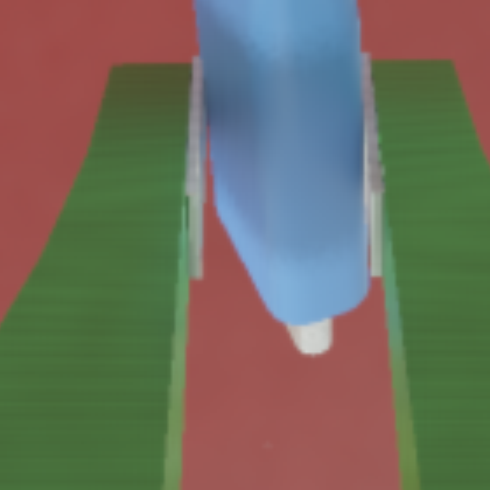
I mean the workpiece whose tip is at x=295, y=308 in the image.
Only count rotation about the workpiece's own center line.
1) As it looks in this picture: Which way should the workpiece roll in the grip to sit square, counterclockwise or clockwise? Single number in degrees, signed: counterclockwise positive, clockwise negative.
-23

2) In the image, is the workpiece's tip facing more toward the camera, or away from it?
away
